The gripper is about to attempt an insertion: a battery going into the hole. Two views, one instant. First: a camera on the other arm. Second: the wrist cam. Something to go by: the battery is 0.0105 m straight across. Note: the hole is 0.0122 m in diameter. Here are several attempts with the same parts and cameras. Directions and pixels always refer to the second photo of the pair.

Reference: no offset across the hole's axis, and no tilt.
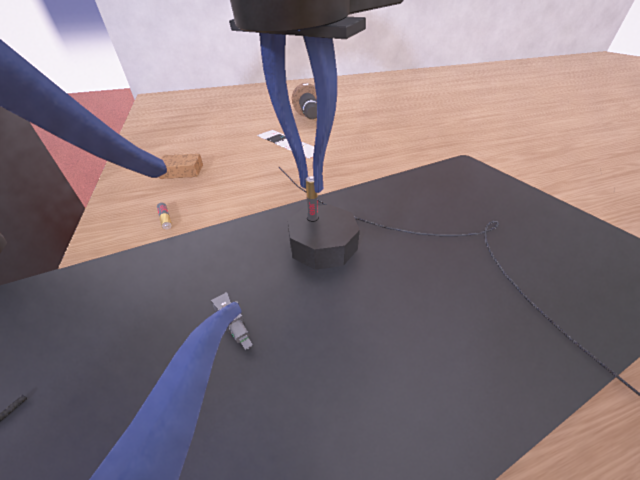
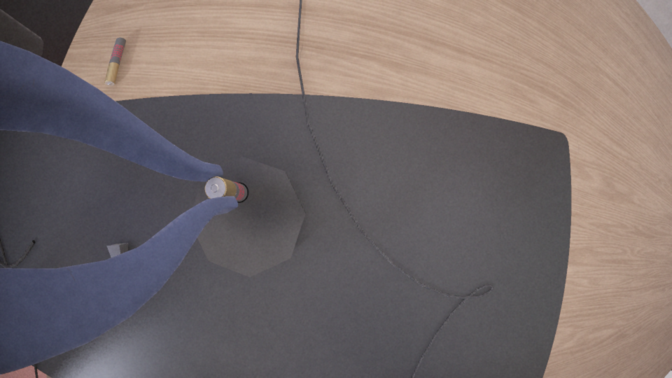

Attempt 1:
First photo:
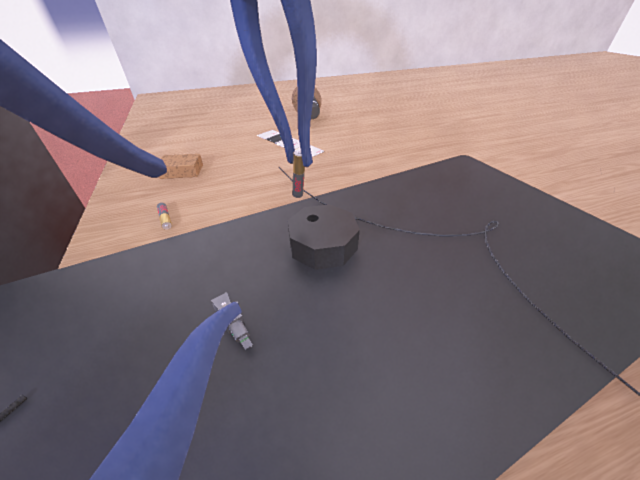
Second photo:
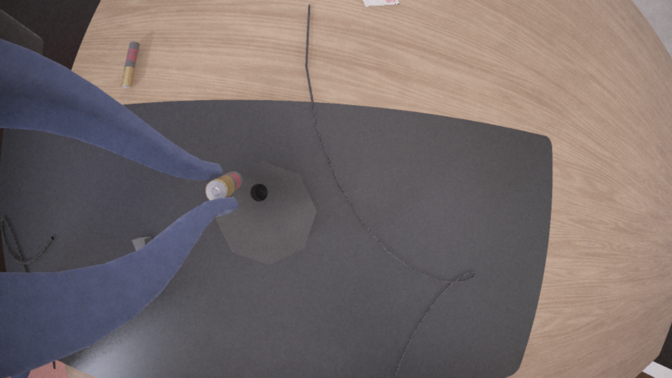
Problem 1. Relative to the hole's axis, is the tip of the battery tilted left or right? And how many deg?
Left, 3 deg
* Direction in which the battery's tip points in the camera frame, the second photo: [-0.18, -0.14, 0.97]

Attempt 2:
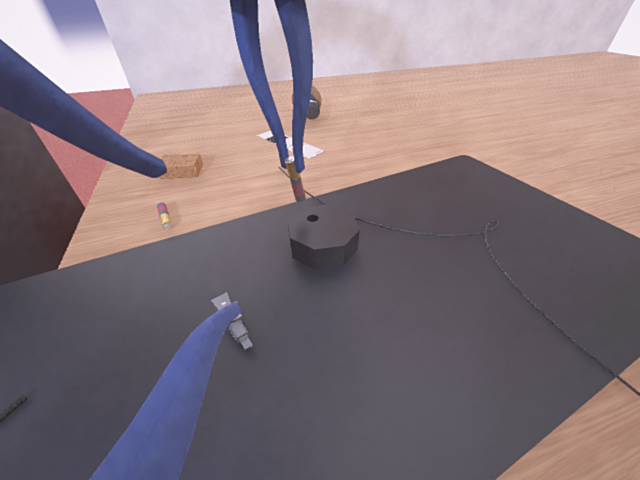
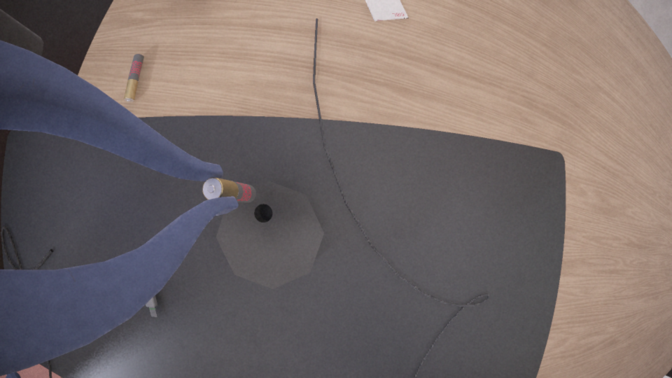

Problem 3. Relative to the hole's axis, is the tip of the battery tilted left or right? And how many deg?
Right, 9 deg
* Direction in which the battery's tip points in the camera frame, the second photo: [0.06, 0.06, 1.00]
